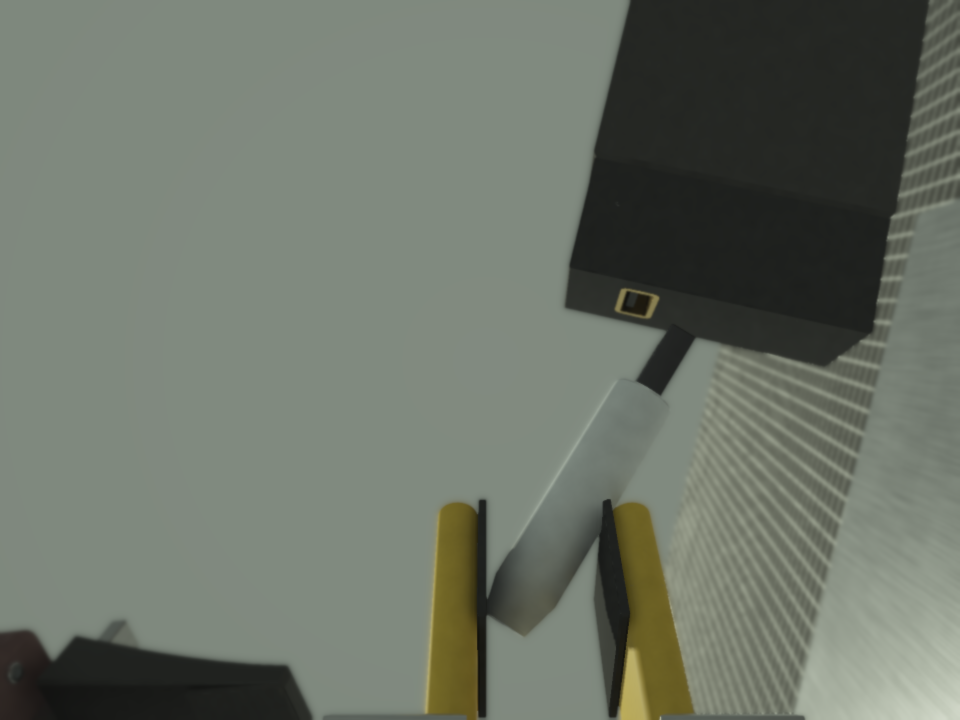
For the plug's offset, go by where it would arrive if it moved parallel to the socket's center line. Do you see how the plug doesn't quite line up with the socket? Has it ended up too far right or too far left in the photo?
It's ended up too far right.

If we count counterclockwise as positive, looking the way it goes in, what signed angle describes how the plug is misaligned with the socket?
-3.3°

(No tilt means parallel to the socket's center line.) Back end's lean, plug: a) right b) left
b

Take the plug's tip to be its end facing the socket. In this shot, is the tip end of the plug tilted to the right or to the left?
It's tilted to the right.

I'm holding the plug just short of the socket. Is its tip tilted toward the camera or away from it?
Away from the camera.

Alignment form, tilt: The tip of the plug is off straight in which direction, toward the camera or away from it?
The tip is off straight by 6.4° away from the camera.

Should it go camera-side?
No.

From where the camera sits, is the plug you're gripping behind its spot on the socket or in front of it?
In front
